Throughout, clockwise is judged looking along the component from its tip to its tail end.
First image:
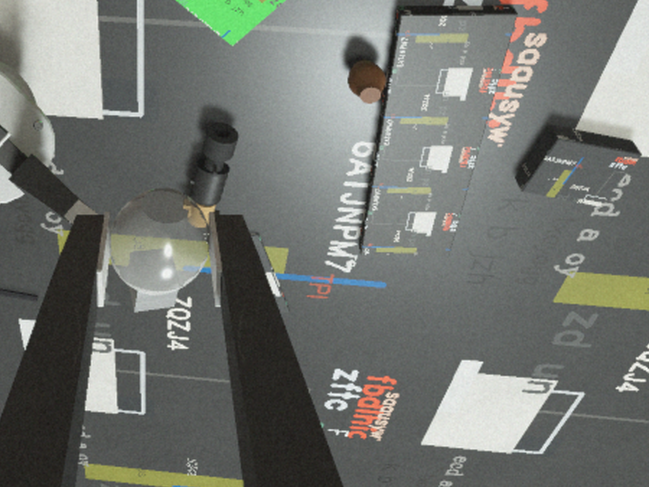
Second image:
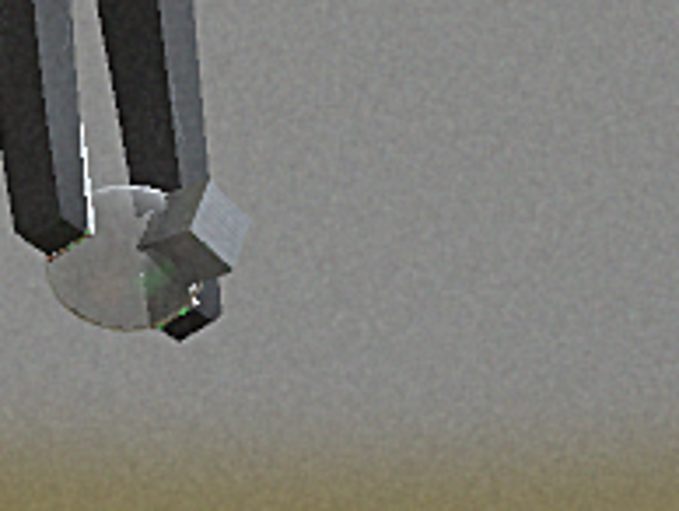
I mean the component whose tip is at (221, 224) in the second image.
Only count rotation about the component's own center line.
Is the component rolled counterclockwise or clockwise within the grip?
clockwise

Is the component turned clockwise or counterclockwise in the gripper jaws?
clockwise
